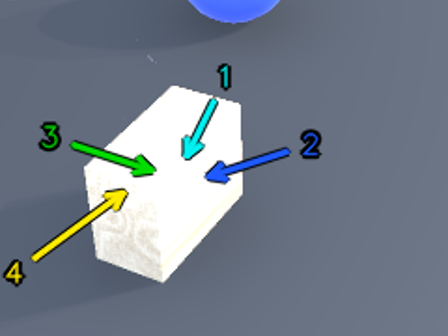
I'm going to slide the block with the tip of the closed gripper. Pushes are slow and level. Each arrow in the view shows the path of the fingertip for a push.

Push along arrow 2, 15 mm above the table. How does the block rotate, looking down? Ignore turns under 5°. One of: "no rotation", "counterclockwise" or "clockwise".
counterclockwise
